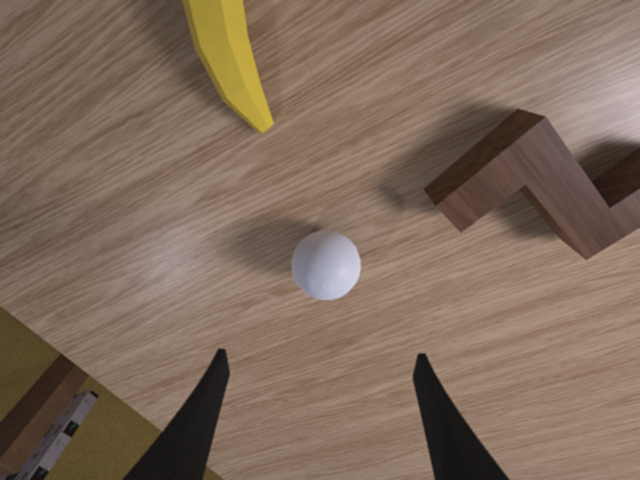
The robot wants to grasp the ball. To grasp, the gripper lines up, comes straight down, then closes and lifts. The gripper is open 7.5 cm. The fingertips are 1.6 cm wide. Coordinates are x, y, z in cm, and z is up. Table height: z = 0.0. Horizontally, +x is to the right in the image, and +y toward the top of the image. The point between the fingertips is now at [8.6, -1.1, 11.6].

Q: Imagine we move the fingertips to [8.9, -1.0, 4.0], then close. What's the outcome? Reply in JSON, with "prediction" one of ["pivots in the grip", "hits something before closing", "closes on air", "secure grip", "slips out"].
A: {"prediction": "slips out"}

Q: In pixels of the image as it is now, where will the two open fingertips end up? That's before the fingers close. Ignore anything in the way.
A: [266, 257] and [390, 259]
